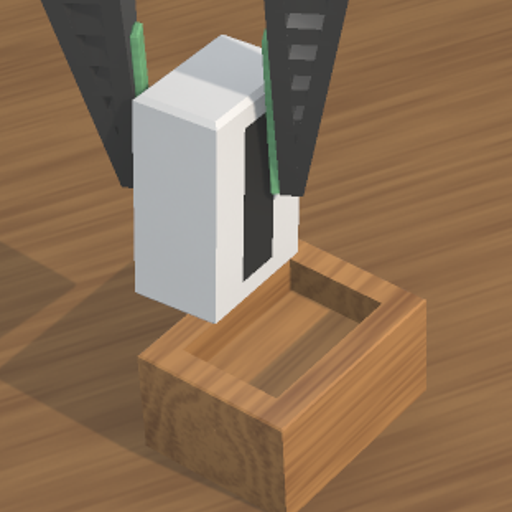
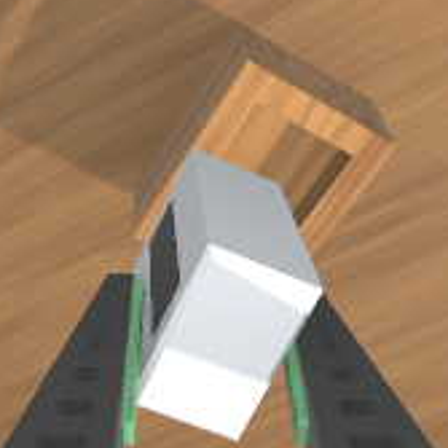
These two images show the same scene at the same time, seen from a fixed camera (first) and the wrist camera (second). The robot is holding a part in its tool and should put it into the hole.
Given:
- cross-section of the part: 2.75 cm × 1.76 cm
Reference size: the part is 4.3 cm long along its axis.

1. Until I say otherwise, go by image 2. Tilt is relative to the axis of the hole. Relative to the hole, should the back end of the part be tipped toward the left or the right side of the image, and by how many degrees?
Toward the left side, 3 degrees

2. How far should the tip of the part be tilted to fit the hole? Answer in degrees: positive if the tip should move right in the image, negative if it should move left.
+3°

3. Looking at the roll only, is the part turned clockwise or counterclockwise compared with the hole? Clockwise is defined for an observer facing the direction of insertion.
Counterclockwise

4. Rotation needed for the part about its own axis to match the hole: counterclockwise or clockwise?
Clockwise

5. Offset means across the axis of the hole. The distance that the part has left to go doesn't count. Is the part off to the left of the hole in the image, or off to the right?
It's off to the left.

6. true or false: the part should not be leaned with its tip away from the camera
true

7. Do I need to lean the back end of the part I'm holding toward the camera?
No.

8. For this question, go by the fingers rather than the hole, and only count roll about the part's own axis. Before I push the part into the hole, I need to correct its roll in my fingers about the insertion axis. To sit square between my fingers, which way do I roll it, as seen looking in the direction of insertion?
Counterclockwise

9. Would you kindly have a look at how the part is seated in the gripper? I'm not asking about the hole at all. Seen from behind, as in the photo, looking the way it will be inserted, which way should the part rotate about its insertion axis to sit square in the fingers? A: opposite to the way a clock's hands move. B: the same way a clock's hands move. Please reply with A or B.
A
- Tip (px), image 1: [217, 276]
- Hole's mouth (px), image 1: [283, 326]
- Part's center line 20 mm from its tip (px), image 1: [217, 185]
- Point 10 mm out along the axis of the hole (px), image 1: [281, 286]
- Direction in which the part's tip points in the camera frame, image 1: [-0.04, 0.82, 0.58]
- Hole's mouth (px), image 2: [260, 193]
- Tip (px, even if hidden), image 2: [203, 227]
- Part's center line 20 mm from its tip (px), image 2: [211, 276]
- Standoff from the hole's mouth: 12.1 mm
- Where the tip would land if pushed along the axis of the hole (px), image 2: [201, 196]
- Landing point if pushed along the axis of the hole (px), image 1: [220, 325]

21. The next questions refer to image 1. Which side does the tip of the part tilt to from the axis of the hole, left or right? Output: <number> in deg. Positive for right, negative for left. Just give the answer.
-3

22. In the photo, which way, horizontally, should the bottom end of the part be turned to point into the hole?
Right

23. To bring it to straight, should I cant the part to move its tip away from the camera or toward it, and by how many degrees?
Tip away from the camera, 6°

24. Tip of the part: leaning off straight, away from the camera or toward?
Toward
